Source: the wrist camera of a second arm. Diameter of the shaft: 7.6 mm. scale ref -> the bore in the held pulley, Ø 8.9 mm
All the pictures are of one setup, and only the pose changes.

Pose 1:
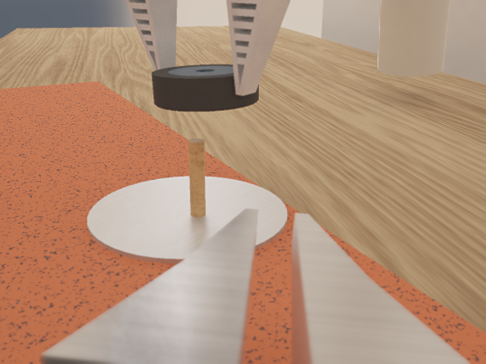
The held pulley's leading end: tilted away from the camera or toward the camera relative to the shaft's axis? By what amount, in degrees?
Toward, 2°
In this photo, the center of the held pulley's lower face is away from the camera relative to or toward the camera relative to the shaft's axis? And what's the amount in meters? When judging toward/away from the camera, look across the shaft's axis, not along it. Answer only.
Away, 0.0048 m
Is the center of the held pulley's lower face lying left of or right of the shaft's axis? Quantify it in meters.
Right, 0.0052 m
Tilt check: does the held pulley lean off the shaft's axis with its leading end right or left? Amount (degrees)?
Right, 2°
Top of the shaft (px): (196, 140)

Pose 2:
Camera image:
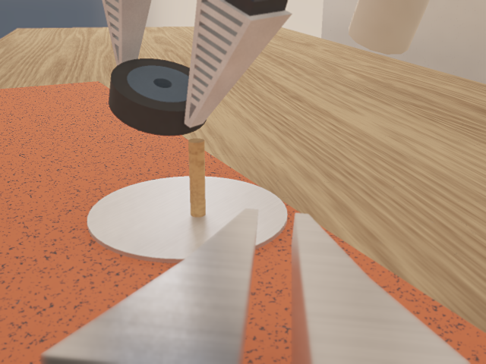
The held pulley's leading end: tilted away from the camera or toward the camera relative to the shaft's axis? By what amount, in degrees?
Away, 19°
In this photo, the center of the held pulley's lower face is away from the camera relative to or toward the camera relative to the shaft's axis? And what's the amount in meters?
Away, 0.0218 m
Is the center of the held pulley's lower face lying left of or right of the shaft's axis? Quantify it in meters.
Left, 0.0173 m
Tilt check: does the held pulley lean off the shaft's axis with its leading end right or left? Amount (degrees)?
Left, 11°
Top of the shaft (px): (196, 140)

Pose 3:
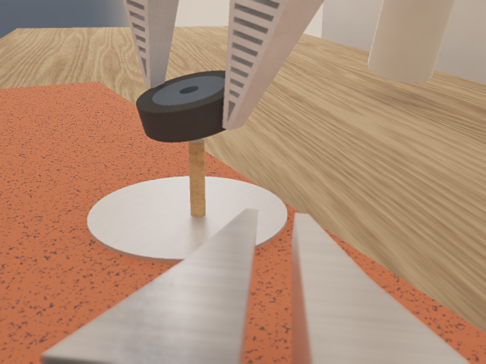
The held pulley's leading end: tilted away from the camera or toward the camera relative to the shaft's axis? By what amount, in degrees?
Away, 7°
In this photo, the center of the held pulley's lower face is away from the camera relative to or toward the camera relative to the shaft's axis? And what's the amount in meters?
Toward, 0.0018 m
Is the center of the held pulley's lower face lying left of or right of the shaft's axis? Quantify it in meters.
Right, 0.0005 m
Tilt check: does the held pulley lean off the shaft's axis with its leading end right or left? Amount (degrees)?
Right, 13°
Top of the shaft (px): (196, 140)

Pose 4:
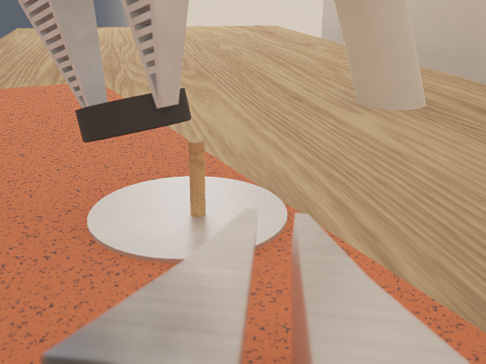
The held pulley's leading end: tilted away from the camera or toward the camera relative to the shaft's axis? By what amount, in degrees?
Toward, 14°
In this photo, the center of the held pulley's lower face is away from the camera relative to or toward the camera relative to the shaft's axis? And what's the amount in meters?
Toward, 0.0064 m
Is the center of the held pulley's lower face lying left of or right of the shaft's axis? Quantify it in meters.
Left, 0.0258 m
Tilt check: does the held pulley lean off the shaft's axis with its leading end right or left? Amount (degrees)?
Right, 10°
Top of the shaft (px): (196, 140)

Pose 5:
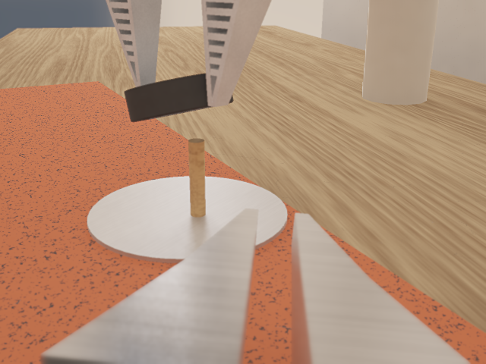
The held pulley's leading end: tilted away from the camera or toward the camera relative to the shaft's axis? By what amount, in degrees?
Toward, 14°
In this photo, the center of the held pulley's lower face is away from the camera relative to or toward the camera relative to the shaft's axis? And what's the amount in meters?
Away, 0.0047 m
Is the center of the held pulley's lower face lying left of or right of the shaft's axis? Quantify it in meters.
Left, 0.0058 m
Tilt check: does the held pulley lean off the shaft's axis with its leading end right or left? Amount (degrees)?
Right, 10°
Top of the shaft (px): (196, 140)
